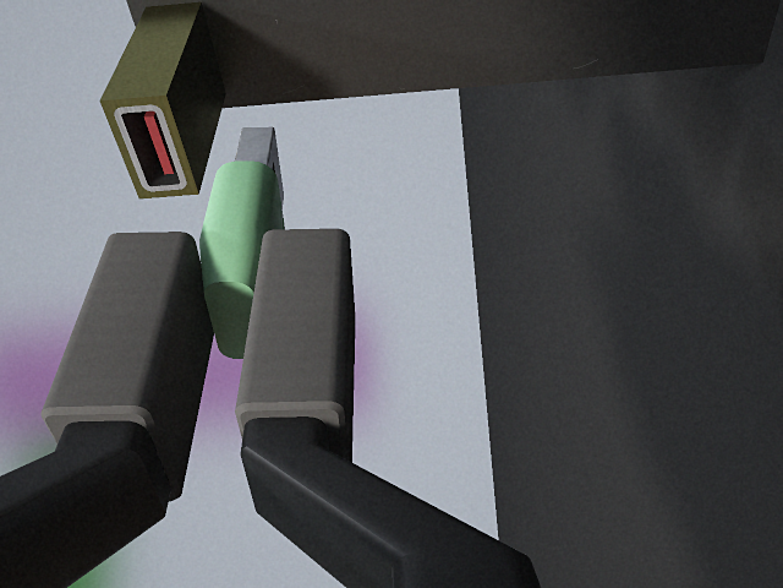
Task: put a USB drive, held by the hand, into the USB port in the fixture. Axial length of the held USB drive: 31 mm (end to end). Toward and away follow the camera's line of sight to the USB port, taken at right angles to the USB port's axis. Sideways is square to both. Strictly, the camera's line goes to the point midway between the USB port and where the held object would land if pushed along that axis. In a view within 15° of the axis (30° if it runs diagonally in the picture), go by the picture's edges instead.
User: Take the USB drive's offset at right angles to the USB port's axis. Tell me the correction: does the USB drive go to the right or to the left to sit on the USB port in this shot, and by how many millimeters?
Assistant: To the left, 15.2 millimeters

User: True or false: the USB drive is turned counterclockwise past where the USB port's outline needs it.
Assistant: False
